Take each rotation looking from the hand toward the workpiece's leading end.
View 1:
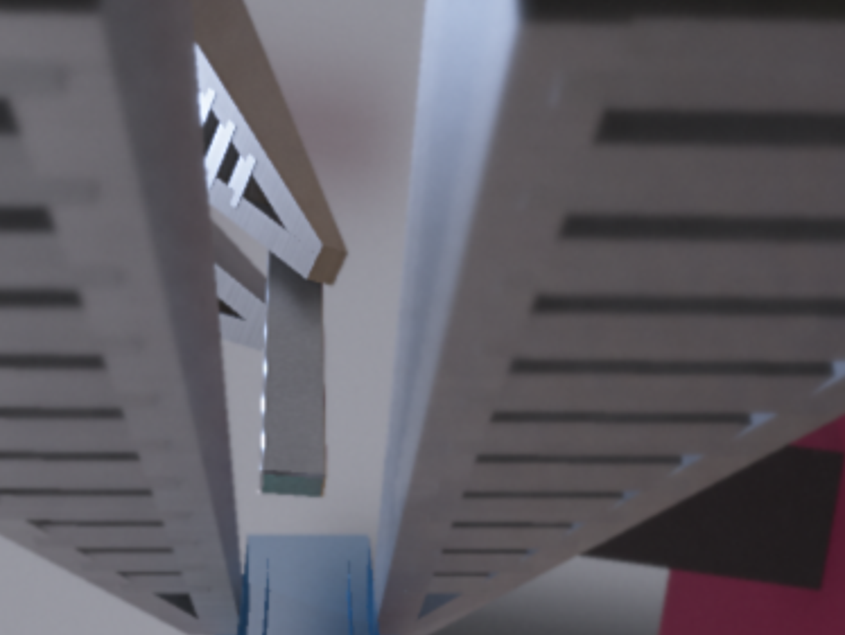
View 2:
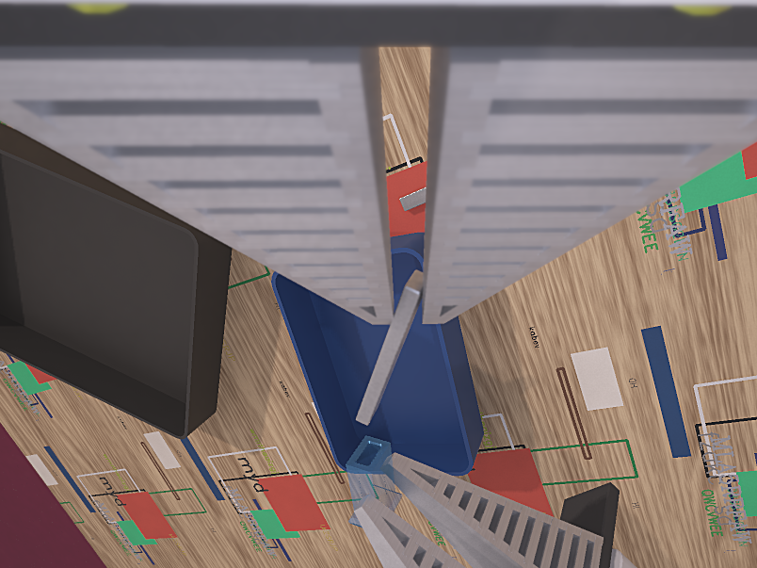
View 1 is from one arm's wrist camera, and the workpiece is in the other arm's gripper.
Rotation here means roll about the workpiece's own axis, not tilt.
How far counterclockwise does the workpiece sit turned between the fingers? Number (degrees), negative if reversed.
-20
